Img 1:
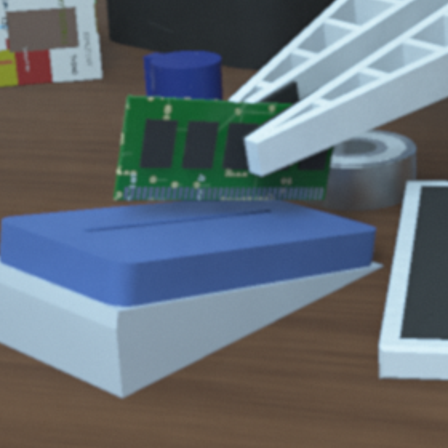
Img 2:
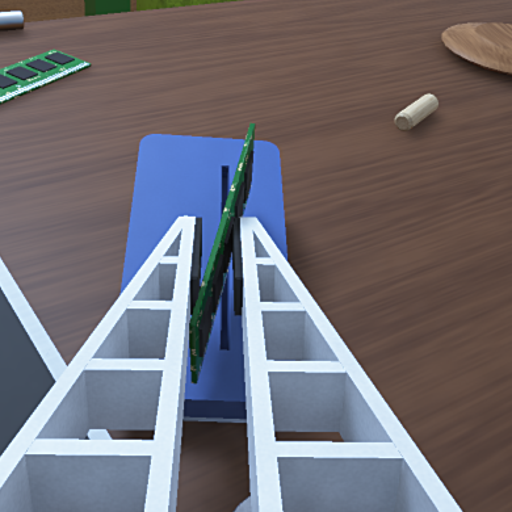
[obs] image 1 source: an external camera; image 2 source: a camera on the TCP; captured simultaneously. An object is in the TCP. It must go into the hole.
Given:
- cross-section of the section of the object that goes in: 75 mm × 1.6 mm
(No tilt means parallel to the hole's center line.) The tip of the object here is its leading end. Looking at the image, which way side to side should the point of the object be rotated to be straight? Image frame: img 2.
Left
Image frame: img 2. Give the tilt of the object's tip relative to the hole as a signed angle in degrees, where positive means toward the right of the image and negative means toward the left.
+4°
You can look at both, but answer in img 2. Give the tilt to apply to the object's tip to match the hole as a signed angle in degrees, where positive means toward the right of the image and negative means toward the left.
-4°
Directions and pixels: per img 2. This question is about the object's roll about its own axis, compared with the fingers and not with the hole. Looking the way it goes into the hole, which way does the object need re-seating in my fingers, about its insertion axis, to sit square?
Counterclockwise
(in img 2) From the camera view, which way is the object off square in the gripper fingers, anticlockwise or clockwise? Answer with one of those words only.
clockwise
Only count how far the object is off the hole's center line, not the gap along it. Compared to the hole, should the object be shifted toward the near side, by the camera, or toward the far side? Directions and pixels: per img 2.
Toward the far side, 14.9 mm.
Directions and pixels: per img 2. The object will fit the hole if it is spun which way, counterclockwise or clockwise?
counterclockwise
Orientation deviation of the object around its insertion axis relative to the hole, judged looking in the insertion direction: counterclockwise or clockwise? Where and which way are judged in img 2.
clockwise
